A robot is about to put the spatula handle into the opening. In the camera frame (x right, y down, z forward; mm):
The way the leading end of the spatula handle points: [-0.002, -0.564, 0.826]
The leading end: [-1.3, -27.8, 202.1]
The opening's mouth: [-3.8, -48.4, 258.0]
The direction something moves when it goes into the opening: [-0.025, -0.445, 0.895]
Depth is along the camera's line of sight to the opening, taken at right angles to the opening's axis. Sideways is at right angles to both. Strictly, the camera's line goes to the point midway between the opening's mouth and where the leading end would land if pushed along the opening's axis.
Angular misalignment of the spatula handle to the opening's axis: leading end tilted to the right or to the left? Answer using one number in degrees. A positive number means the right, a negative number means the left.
2

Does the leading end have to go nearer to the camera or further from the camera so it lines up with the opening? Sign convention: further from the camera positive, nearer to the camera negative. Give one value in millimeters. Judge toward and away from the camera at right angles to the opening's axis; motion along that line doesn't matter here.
6

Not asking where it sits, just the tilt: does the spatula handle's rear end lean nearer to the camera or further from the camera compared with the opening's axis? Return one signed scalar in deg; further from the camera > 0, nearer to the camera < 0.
8

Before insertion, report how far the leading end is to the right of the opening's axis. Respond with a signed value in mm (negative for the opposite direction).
1
